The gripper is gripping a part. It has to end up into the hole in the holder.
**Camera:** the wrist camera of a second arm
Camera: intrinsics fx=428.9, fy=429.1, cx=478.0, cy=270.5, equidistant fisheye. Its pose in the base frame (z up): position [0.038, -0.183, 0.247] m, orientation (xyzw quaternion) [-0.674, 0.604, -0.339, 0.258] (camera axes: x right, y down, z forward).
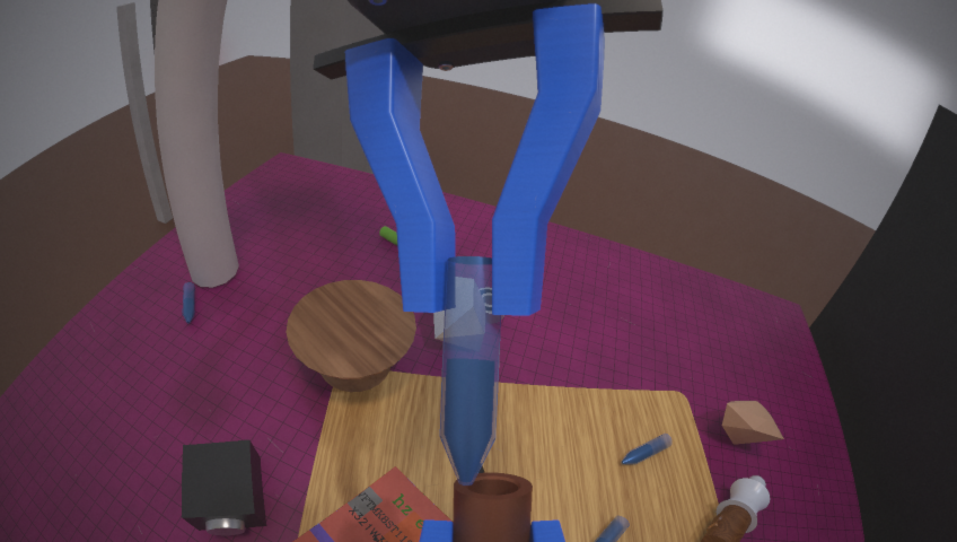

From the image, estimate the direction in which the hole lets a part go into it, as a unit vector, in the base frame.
[-0.74, -0.11, -0.67]
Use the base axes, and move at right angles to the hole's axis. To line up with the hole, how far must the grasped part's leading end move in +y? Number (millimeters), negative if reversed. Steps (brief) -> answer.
Move right ≈ 7.6 mm, along [0.01, -0.99, 0.14]
Move away from the camera ≈ 18.4 mm, along [0.68, -0.09, -0.73]
y: 7.6 × -0.99 + 18.4 × -0.09 = -9.2 mm
=> -9.2
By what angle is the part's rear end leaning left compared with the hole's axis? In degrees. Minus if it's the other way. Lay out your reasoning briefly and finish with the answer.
Tip at (465, 483)
50 mm back along its center line: (473, 290)
If it were straight, that would be at (470, 290)
The difference has a component of 3.7 px right
At about 3.98 px/mm, that's 3.7 / 3.98 = 0.9 mm
Its rear end leans asin(0.9 / 50) = 1° that way, so its tip points left
=> -1
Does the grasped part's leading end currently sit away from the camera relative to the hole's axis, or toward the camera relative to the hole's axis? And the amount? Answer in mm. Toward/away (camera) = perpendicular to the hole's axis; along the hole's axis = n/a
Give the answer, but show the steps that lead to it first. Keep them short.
Tip at (465, 483), hole at (493, 485)
Gap along the axis ≈ 7.3 mm
Pushed straight in, it lands at (465, 508)
Its miss has a component of 23.8 px toward the camera
Scale that way ≈ 1.29 px/mm
Offset = 23.8 / 1.29 = 18.4 mm
=> toward, 18.4 mm
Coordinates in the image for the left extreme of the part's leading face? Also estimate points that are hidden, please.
(458, 482)
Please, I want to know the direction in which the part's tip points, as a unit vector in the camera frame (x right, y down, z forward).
[-0.04, 0.99, -0.13]
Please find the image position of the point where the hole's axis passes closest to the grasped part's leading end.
(493, 462)
